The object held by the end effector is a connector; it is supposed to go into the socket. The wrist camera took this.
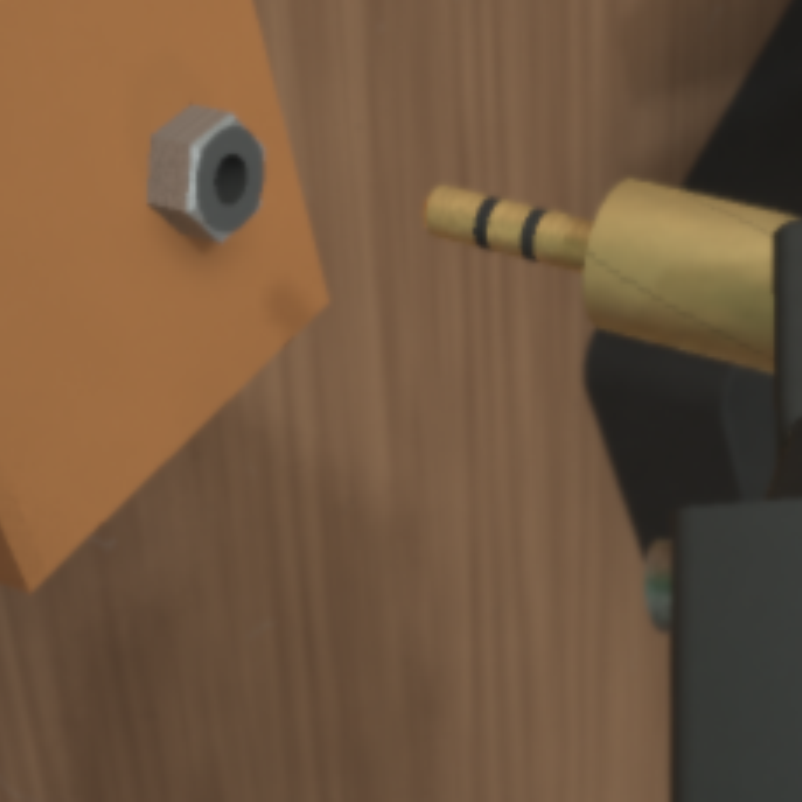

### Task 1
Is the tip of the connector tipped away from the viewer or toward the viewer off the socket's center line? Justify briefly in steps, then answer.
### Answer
Tip at x=432, y=209
20 mm back along its center line: x=700, y=274
If it were straight, that would be at x=697, y=266
The difference has a component of 5.6 px away from the viewer
At about 6.13 px/mm, that's 5.6 / 6.13 = 0.9 mm
Its rear end leans asin(0.9 / 20) = 3° that way, so its tip points toward the viewer
=> toward
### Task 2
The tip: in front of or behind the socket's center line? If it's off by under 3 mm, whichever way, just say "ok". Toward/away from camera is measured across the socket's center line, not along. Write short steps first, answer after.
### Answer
Tip at x=432, y=209, socket at x=230, y=179
Gap along the axis ≈ 23.2 mm
Pushed straight in, it lands at x=155, y=149
Its miss has a component of 78.9 px toward the viewer
Scale that way ≈ 8.84 px/mm
Offset = 78.9 / 8.84 = 8.9 mm
=> in front
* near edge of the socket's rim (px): x=214, y=176
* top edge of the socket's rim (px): x=234, y=153
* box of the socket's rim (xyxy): [213, 153, 246, 205]
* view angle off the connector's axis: 61 deg
